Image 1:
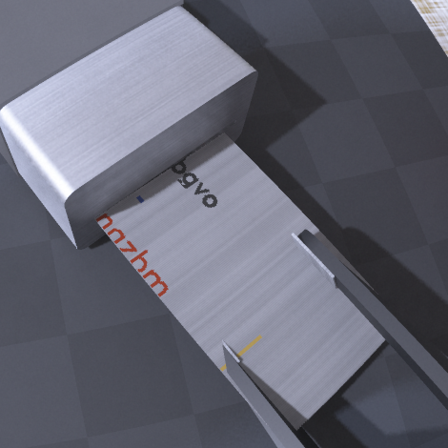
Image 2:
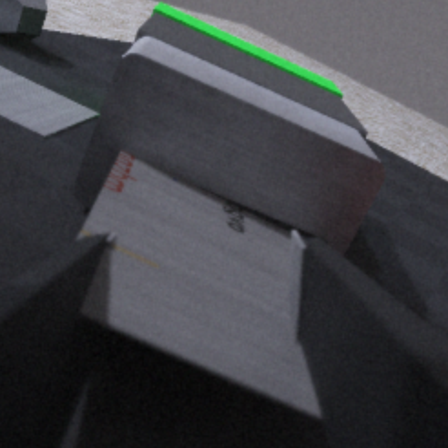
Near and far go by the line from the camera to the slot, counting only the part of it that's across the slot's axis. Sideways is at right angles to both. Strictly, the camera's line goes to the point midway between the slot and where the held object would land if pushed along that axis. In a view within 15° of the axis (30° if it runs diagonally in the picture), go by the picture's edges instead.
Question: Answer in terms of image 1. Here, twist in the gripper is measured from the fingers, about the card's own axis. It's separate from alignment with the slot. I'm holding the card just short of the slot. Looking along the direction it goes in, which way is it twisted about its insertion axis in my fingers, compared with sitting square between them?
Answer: Clockwise

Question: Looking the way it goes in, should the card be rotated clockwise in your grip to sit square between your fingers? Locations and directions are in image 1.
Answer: No

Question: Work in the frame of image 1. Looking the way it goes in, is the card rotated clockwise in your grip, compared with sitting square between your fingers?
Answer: Yes

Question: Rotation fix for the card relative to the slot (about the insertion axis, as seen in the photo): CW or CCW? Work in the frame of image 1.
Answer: CCW

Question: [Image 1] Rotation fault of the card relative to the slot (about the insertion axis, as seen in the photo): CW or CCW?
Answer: CW

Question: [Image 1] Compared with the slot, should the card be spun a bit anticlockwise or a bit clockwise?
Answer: anticlockwise

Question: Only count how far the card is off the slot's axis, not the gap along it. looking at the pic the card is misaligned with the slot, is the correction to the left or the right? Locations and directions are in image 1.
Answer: to the right

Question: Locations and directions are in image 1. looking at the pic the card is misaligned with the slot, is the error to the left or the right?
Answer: to the left
